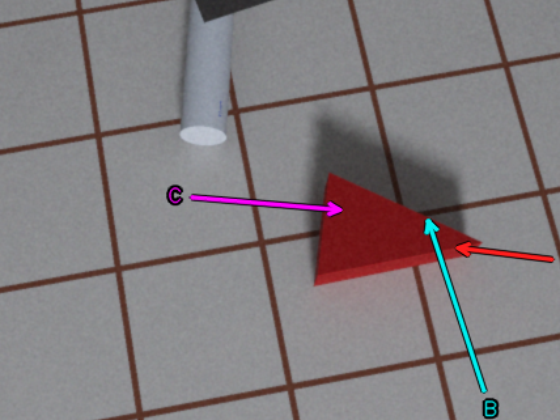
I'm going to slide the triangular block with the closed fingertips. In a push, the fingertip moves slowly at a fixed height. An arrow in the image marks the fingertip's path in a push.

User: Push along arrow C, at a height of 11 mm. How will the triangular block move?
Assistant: It slides, and turns clockwise by about 15° (seen from above).
